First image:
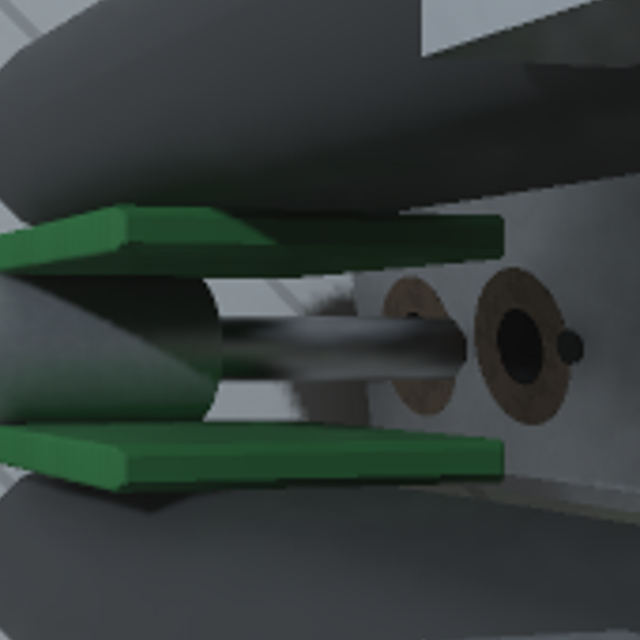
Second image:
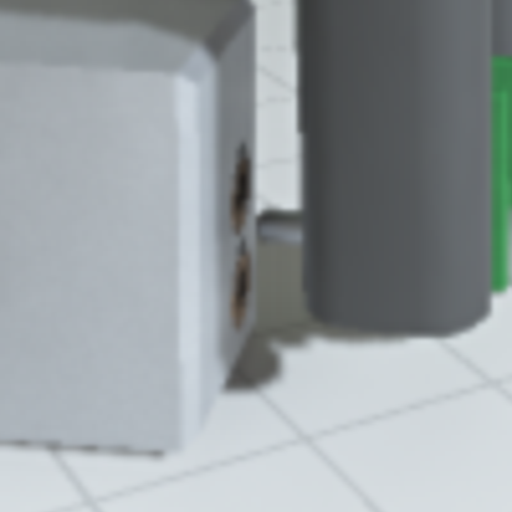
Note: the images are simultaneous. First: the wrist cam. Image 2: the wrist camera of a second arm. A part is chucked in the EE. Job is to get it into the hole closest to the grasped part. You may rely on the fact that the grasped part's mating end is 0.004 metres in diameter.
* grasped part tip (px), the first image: (454,349)
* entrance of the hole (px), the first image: (520,346)
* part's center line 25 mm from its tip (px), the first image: (81,349)
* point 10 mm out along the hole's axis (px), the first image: (372,370)
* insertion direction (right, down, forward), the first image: [0.97, -0.14, 0.21]
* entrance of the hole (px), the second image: (240,192)
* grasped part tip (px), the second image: (259,224)
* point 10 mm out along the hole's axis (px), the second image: (326,198)
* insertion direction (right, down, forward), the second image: [-1.00, -0.06, 0.06]
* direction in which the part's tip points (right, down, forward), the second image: [-0.98, -0.05, 0.21]
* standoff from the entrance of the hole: 2.2 mm
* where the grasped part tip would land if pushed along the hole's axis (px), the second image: (240,222)
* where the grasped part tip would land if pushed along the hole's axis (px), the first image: (485,344)
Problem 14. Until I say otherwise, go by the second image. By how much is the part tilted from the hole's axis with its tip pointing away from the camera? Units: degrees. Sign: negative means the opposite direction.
8
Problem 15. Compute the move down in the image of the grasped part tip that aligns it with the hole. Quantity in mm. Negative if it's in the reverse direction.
-3.5
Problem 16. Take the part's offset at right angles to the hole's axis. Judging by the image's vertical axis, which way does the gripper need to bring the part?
Up
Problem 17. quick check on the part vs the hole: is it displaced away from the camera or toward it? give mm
away from the camera, 1.4 mm
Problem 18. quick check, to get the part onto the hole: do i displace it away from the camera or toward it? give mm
toward the camera, 1.4 mm
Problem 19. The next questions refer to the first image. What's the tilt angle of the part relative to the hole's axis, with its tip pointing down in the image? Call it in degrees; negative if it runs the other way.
8
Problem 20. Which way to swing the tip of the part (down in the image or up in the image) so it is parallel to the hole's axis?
up
